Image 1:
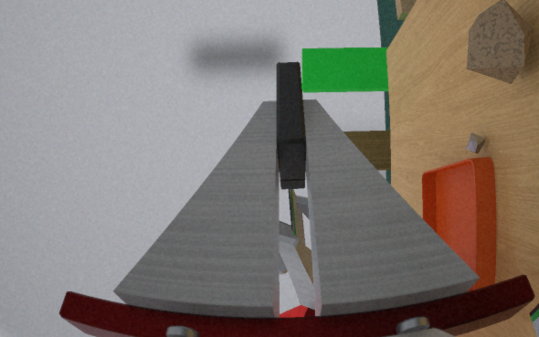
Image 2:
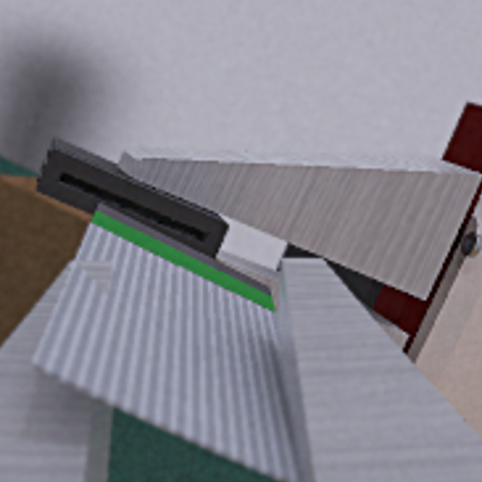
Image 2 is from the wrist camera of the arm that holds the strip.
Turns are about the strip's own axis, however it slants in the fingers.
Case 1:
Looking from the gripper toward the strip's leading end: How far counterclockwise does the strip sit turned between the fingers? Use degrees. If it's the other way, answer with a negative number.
-27.8

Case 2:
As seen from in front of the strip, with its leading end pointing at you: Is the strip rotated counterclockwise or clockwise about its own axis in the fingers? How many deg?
27.8° counterclockwise

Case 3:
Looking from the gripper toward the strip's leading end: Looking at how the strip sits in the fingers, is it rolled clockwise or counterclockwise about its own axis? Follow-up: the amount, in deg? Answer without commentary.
27.8° clockwise

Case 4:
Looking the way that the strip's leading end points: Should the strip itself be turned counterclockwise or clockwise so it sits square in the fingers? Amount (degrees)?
27.8° counterclockwise
